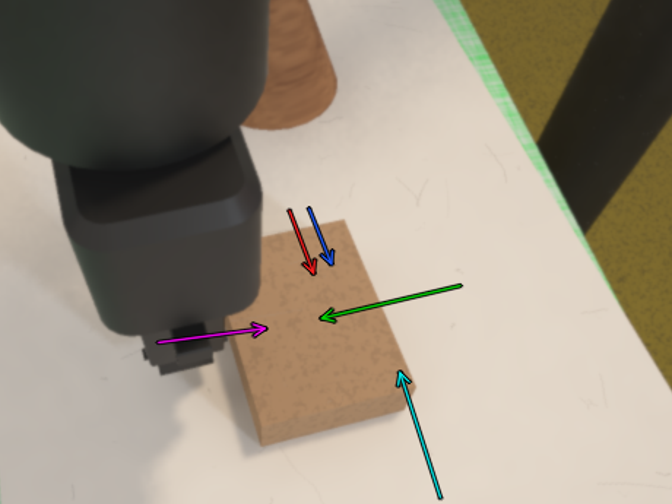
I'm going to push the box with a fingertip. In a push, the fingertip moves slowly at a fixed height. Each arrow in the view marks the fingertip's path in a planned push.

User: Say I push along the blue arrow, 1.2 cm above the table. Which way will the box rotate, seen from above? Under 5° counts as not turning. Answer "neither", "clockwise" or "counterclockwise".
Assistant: clockwise
